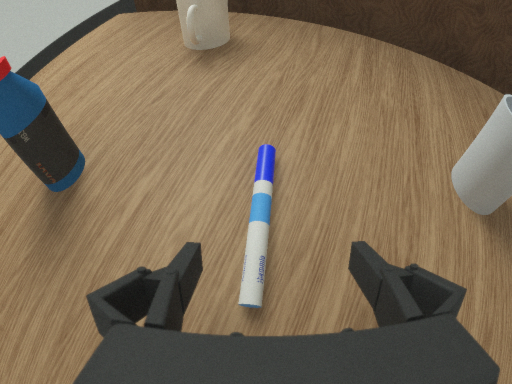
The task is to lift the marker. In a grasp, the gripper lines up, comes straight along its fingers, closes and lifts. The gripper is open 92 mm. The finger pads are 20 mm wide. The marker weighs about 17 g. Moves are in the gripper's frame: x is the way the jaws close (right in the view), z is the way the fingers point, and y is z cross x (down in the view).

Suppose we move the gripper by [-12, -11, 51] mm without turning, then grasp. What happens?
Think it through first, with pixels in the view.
Open fingertips: [199, 215] and [316, 215]
Their height above the table: 13 mm
Way in: clear.
The fingers overlap it by 15 mm from their tips.
Width at the pads: 15 mm
Once gripped, the pads press on it about 5° from head-on.
Weight: about 17 g
Center of mass: [260, 216]
The pads can hold that.
Answer: It's held firmly, and lifts cleanly.

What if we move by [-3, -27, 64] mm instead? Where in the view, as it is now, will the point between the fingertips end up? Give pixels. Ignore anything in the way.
[269, 191]

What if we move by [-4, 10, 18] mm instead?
[268, 259]

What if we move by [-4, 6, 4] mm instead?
[270, 263]

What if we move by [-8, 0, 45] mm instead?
[263, 231]

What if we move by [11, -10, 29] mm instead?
[290, 225]

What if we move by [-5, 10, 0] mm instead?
[268, 272]
